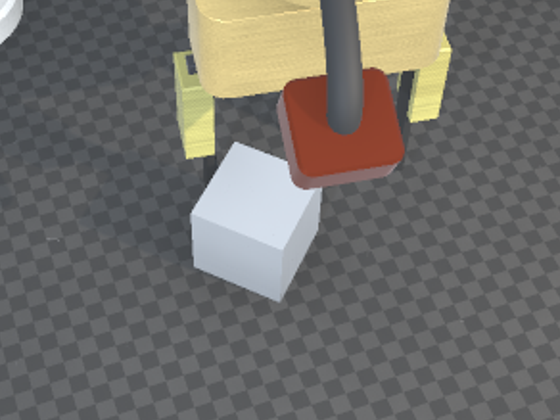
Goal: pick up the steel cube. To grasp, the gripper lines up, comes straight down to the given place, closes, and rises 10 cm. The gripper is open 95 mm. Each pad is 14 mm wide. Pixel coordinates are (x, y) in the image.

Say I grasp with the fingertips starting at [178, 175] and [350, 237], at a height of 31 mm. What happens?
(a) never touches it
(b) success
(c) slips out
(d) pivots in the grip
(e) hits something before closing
b
